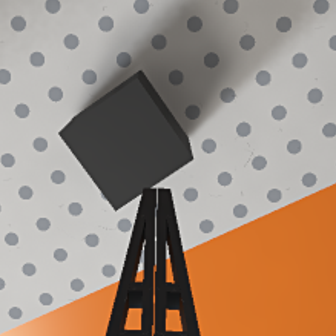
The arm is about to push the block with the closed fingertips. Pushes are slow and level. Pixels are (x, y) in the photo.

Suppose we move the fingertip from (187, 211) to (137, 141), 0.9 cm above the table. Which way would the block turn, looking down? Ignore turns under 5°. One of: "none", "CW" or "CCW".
none
